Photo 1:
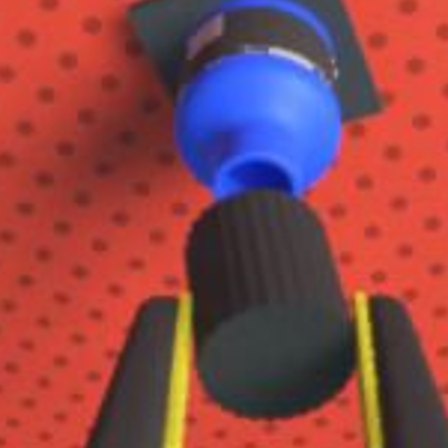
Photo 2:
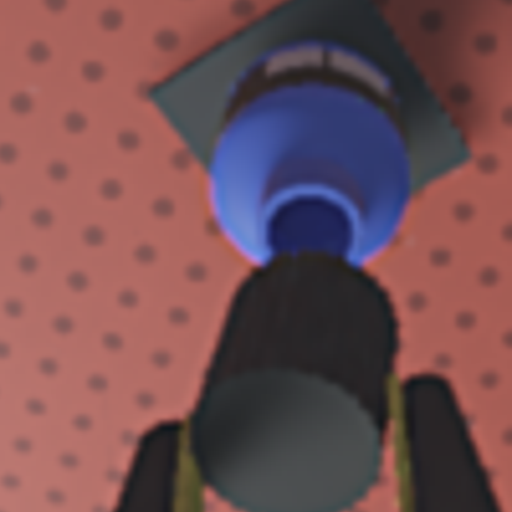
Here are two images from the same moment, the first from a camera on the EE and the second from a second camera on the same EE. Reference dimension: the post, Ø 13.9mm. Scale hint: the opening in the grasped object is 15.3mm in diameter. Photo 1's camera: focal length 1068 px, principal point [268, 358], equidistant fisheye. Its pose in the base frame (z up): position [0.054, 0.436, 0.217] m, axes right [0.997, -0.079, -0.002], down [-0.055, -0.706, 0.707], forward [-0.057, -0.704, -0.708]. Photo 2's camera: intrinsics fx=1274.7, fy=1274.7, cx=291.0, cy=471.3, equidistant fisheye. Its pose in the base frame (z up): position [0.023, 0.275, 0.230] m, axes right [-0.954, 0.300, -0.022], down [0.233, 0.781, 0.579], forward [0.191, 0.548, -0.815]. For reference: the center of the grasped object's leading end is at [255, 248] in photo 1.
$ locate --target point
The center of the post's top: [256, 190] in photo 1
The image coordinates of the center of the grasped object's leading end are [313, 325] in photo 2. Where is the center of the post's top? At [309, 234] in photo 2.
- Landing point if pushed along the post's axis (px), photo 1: [257, 173]
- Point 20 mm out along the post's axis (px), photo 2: [308, 308]
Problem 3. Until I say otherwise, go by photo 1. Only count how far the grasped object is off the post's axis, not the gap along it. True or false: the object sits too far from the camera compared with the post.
False
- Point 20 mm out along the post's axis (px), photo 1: [255, 274]
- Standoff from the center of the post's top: 1.8 cm
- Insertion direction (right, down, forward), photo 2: [0.02, -0.58, 0.81]
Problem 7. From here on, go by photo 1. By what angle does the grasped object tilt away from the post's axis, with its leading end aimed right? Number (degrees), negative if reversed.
-7
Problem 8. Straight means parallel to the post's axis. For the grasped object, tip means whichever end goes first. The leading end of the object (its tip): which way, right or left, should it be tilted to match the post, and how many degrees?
Right, 7°
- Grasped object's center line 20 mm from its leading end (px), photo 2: [289, 428]
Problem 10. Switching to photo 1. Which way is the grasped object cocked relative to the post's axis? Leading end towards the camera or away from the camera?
Away
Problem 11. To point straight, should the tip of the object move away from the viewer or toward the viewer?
toward
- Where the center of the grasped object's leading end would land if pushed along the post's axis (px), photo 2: [314, 257]
